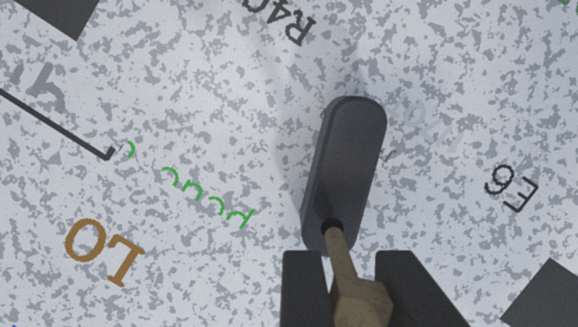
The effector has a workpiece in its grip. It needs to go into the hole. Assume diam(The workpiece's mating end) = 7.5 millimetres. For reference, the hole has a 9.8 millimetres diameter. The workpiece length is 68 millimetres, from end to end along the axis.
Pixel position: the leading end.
(333, 235)

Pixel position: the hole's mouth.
(332, 228)

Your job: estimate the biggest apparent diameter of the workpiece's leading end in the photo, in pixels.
18

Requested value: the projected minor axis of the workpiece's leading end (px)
17

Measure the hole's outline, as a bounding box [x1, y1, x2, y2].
[320, 217, 343, 239]

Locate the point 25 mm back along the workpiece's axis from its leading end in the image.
(340, 259)

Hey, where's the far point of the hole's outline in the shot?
(335, 239)

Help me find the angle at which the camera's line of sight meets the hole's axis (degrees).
19

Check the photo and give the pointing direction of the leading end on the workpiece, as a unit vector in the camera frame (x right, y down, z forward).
[0.00, -0.18, 0.98]

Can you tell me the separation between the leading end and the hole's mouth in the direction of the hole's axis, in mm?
7.6

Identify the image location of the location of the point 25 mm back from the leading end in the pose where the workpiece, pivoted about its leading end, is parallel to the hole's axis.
(340, 259)

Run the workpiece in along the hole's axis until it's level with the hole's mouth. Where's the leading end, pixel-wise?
(331, 230)

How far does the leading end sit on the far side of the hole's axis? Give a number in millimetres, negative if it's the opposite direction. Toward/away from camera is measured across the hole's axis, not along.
0.6
